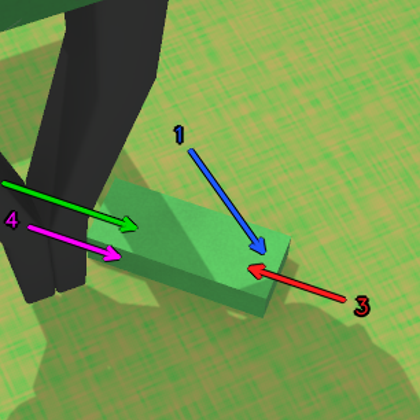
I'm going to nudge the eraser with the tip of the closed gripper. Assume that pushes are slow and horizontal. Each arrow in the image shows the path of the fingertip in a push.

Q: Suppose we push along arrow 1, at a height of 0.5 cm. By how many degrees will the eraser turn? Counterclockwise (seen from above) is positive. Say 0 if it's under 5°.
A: -24
